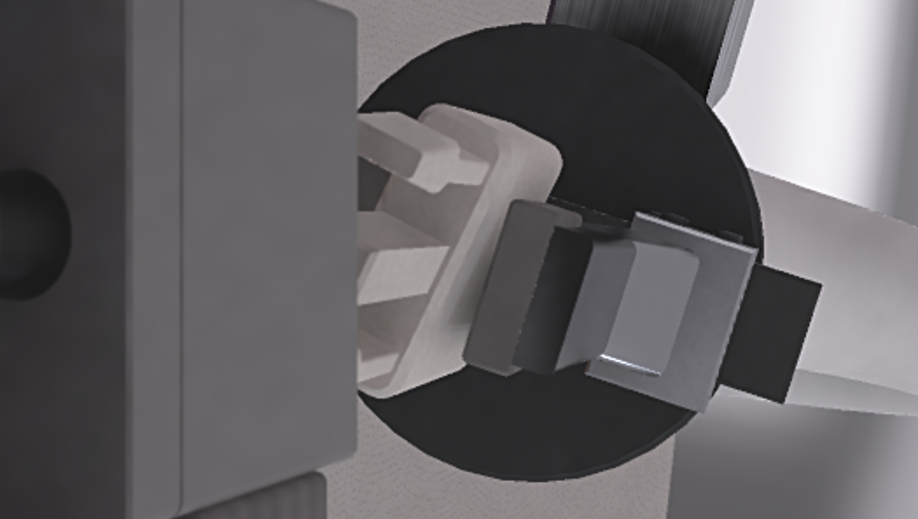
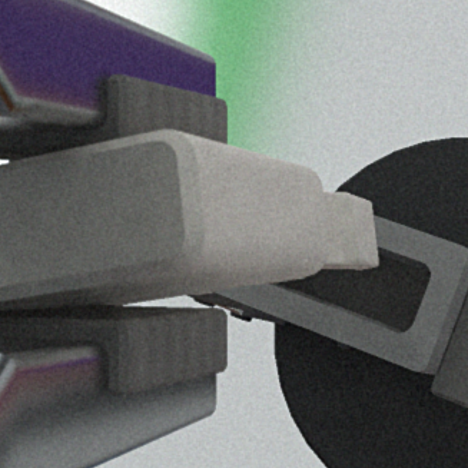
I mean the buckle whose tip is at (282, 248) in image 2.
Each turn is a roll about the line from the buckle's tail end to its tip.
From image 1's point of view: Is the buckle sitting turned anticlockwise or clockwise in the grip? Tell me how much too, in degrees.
8.8° clockwise

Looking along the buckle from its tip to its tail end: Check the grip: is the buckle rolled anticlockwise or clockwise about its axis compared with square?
clockwise

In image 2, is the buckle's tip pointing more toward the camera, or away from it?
away
